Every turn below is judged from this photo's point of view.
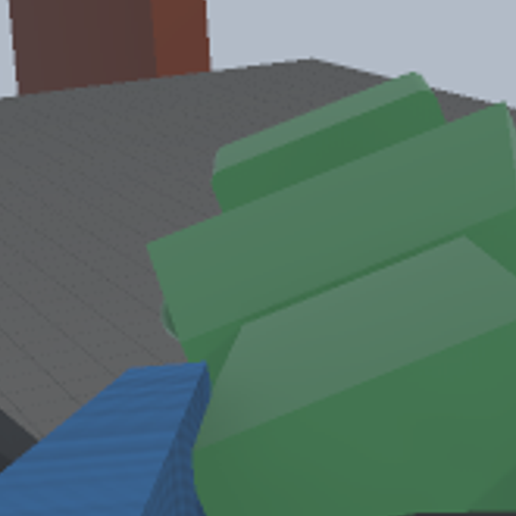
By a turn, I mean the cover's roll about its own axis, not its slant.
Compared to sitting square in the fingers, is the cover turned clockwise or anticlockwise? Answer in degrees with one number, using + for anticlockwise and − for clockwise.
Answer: +16.9
